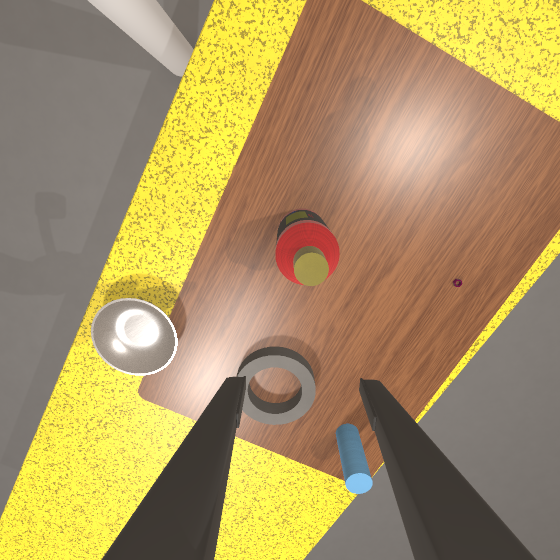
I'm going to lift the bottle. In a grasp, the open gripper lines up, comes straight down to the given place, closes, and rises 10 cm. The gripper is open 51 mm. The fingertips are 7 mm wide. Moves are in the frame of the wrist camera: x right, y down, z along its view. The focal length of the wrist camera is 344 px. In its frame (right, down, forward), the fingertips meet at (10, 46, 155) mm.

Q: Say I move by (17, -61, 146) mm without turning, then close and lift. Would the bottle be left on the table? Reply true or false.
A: false

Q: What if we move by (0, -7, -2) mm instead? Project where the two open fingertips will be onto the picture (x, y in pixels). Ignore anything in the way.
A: (244, 366) and (360, 368)

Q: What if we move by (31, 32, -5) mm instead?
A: (315, 459) and (432, 461)
